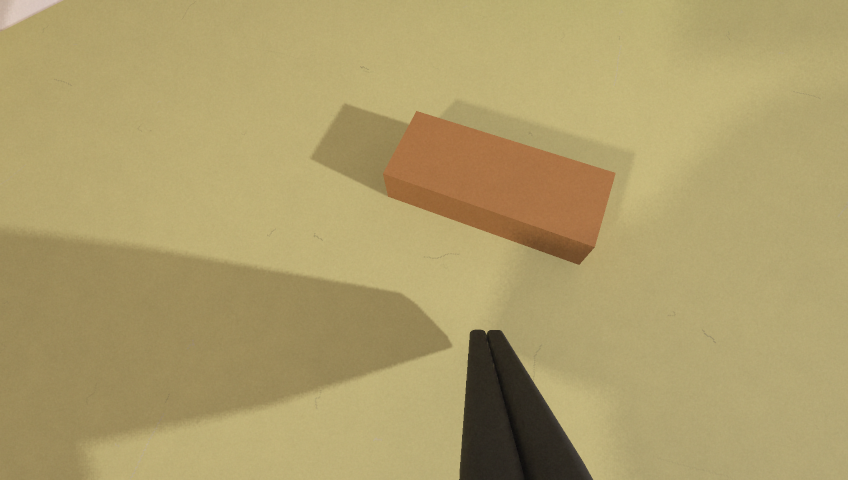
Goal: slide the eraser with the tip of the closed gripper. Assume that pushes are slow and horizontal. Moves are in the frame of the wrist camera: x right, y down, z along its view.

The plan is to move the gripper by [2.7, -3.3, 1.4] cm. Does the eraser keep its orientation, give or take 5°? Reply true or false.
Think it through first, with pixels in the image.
The push goes from [485, 345] to [582, 198].
In the image, it goes mostly up.
The center of mass is at [495, 185]. Projected to the push's height, it's at [496, 181].
The push's line passes right of the center of mass.
Pushing up, right of the center of mass, turns it counterclockwise.
Answer: false
